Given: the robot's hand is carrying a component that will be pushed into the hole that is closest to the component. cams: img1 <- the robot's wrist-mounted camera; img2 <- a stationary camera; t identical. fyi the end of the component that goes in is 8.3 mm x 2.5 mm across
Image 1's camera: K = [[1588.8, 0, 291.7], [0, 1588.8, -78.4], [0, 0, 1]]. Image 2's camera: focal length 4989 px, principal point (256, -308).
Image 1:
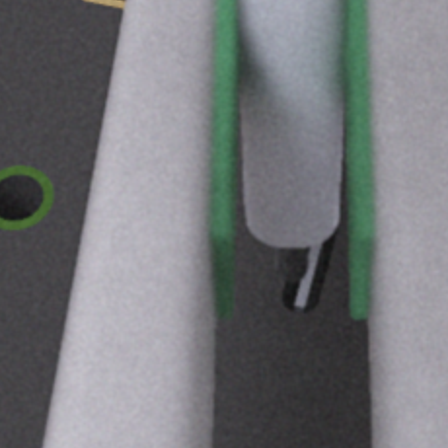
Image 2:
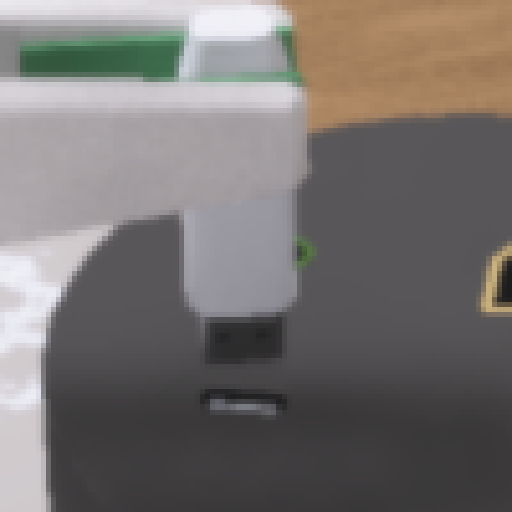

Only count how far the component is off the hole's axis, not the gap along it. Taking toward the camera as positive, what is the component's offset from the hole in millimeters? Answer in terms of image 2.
-1.4 mm

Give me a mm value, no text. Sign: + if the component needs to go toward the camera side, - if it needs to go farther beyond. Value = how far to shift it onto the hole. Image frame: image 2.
1.4

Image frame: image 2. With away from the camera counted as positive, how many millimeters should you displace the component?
-1.4 mm

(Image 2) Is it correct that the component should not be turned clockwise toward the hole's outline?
No

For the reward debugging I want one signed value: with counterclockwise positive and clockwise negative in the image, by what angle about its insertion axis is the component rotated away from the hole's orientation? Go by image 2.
14°
